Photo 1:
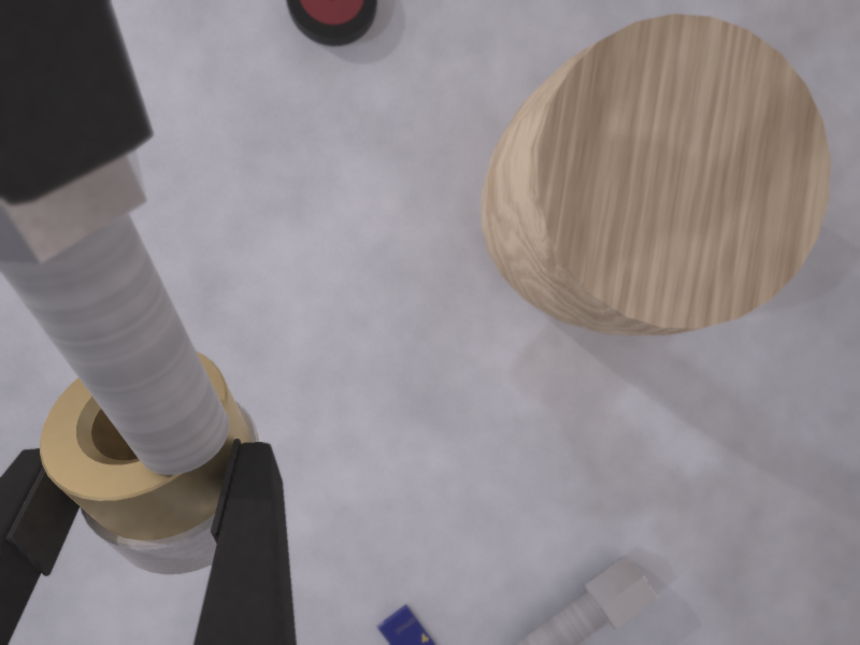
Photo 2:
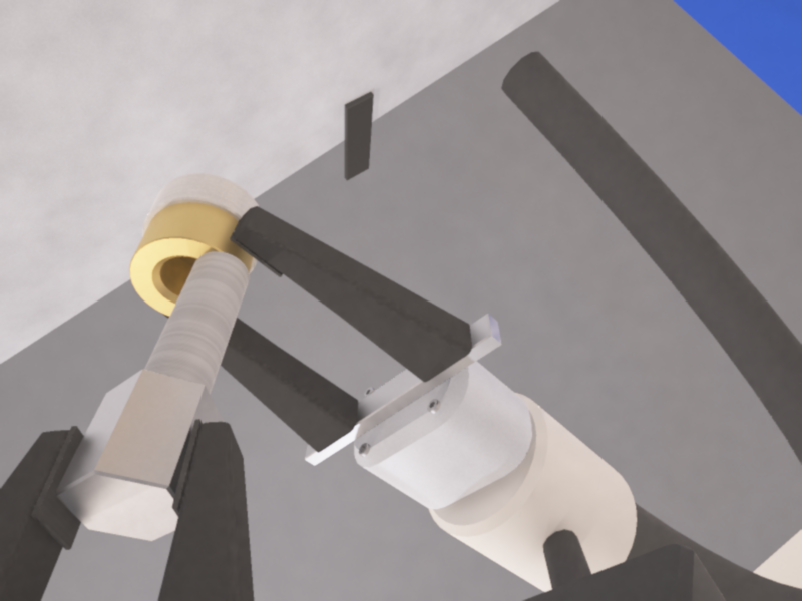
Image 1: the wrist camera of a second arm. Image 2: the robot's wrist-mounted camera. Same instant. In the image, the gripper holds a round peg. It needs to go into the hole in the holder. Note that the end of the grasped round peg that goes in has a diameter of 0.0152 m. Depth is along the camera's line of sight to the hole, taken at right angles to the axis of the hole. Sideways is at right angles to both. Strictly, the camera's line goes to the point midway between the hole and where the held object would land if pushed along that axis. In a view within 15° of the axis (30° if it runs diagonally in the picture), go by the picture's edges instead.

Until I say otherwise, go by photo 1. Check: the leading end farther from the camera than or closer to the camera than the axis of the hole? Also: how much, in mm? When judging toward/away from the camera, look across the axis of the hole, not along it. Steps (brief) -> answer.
Photo 1: leading end at (183, 434), hole at (135, 413)
Photo 2: leading end at (221, 273), hole at (188, 282)
Let g be the gap along the axis, d the offset away from photo 1's camera, and s the offset to the right in photo 1
s ≈ 4.3 mm
In photo 1 it looks -7.3 mm out along the axis: 0.65 g + 0.76 d - 0.02 s = -7.3
In photo 2 it looks 7.6 mm across the axis (right is positive): -0.92 d - 0.38 s = 7.6
Solving: g = 0.6 mm, d = -10.0 mm
=> 10.0 mm closer
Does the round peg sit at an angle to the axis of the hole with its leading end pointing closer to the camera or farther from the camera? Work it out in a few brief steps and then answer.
If it were straight, the round peg would be seen about 37° from end-on
It's seen about 40° from end-on
Its rear end leans 40 - 37 = 3° farther from the camera, so its leading end points closer to the camera
=> Closer
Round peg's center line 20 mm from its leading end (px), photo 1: (137, 358)
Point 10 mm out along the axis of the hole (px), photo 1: (111, 381)
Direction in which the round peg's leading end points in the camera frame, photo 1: [0.04, 0.69, 0.72]
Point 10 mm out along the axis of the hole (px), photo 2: (179, 306)
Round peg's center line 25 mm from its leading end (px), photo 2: (196, 335)
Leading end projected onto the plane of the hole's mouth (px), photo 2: (222, 272)
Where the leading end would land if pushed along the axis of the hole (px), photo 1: (184, 436)
